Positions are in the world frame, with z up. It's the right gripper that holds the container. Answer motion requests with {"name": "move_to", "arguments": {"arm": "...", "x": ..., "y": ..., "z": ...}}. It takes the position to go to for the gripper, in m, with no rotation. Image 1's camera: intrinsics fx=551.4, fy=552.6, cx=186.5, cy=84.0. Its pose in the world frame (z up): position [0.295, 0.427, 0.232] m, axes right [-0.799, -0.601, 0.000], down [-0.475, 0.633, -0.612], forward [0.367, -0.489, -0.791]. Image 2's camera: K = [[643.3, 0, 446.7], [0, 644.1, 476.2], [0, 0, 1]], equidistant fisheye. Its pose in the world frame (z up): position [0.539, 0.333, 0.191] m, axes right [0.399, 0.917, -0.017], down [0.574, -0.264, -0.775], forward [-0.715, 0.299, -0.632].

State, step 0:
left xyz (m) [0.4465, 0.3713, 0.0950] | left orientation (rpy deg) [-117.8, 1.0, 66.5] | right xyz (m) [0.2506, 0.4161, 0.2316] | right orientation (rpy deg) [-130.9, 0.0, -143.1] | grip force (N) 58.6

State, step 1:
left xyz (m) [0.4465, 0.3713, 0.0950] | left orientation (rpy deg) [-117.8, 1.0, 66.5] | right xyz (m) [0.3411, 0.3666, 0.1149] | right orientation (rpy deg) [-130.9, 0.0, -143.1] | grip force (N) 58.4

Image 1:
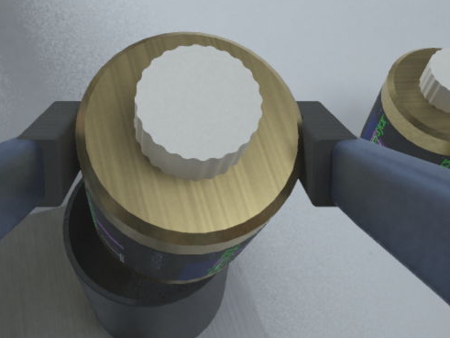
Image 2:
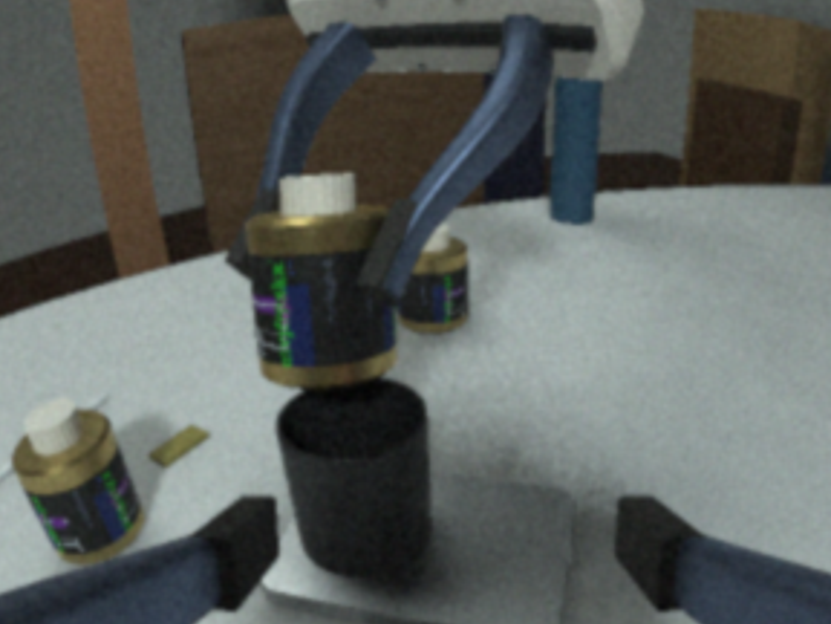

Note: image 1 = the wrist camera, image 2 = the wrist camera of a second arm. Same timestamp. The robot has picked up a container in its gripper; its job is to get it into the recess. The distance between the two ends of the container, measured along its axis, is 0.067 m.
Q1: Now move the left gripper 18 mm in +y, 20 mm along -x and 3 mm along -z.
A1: {"name": "move_to", "arguments": {"arm": "left", "x": 0.4265, "y": 0.3893, "z": 0.0920}}
